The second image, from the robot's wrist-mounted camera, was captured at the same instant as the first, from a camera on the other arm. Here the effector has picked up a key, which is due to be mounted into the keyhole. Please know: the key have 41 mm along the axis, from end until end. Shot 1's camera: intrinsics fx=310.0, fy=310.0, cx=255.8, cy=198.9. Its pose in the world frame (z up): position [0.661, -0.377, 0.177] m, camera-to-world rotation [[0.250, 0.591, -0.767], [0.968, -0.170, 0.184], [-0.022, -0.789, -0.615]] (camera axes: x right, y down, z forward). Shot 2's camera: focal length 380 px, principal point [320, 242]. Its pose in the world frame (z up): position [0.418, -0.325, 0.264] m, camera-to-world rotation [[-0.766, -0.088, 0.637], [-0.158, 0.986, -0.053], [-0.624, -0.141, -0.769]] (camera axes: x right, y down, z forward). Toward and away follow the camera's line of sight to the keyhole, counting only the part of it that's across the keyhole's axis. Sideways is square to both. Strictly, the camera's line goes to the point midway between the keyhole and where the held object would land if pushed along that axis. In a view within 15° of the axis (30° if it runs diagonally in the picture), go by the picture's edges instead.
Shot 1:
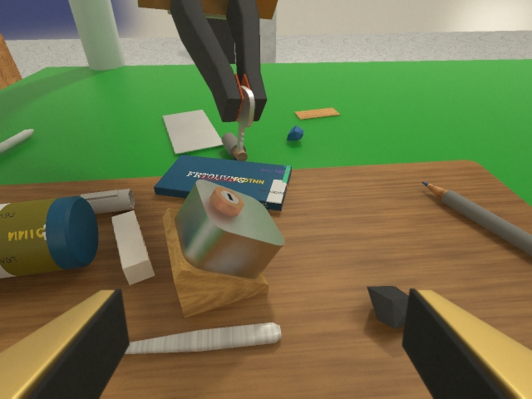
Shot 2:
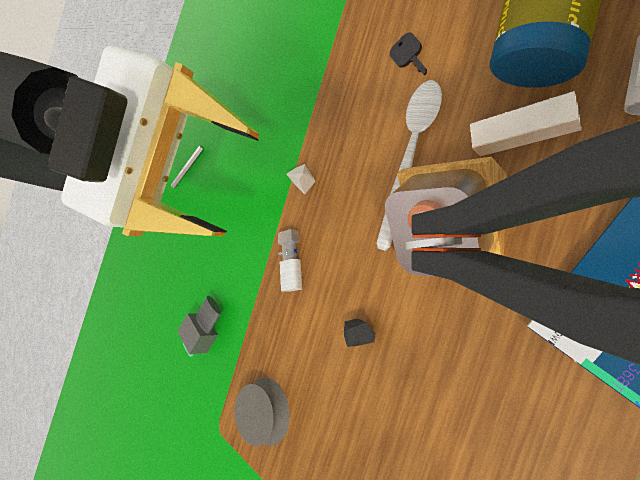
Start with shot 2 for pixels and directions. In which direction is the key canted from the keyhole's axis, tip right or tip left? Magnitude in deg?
right, 18.3 degrees
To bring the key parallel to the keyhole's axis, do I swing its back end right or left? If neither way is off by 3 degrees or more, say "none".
right
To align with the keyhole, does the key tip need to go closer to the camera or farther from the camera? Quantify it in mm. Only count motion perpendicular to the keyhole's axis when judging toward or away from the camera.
farther, 14 mm
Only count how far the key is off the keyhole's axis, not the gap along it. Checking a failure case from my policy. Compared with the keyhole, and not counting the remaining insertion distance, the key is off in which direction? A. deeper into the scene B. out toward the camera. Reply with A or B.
B
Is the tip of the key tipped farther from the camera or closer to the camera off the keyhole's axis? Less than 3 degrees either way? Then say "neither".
farther
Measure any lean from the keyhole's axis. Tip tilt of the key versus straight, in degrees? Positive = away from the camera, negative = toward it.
+21.4°
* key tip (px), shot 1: [239, 151]
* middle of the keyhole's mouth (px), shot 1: [230, 197]
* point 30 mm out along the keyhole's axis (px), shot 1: [256, 156]
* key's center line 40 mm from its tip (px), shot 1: [245, 89]
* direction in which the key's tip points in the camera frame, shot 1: [-0.11, 0.81, 0.58]
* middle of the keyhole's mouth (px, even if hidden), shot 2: [424, 221]
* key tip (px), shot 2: [457, 243]
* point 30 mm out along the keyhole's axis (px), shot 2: [403, 246]
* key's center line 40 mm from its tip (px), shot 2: [423, 243]
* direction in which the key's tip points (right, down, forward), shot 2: [0.63, 0.00, 0.77]
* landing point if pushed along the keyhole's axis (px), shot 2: [469, 224]
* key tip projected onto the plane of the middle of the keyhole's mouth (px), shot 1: [223, 177]
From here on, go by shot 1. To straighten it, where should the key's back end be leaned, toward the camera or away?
It should be leaned away from the camera.
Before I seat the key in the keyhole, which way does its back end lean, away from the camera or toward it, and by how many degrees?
Toward the camera, by 15.4 degrees.
